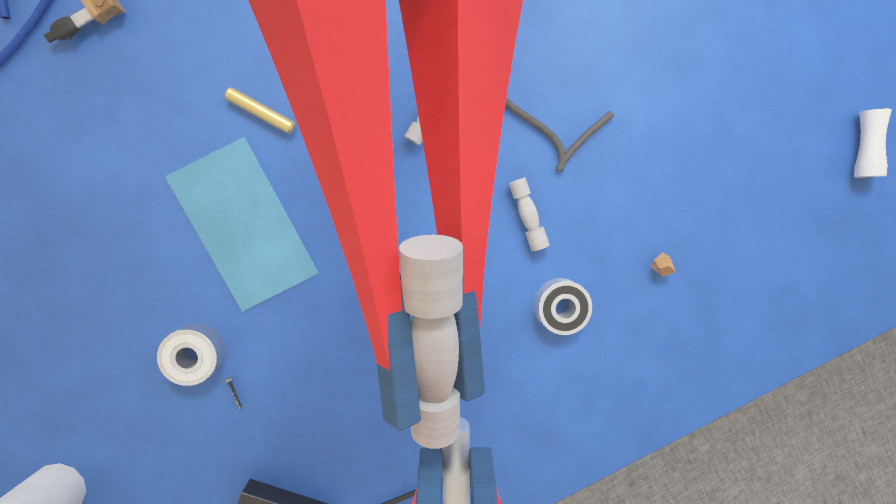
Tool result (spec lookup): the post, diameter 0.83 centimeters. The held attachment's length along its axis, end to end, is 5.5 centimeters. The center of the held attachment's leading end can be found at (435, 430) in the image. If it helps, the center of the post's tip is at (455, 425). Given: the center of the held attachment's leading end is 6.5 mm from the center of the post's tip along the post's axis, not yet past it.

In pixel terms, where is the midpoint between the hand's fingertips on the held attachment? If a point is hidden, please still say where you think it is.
(436, 406)
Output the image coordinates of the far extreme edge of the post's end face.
(455, 416)
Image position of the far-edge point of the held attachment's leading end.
(435, 413)
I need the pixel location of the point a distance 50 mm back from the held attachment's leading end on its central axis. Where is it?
(431, 267)
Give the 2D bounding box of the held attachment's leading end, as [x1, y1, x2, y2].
[411, 413, 459, 449]
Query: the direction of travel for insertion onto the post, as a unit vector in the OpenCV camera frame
[0.01, 0.95, 0.30]
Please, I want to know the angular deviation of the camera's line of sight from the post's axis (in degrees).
53°
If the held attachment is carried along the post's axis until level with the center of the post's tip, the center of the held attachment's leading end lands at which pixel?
(435, 450)
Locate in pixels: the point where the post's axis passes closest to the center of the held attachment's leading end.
(455, 406)
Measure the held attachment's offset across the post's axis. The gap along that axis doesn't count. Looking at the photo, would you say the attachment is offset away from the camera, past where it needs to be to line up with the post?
No
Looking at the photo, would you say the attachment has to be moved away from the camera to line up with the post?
Yes
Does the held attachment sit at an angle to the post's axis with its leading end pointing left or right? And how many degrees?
0°
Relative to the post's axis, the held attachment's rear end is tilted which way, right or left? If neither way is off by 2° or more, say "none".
none
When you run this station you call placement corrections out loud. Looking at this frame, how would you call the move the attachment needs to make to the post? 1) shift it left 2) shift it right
2
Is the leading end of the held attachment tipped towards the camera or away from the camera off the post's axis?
away
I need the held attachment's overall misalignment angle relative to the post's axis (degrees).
7°
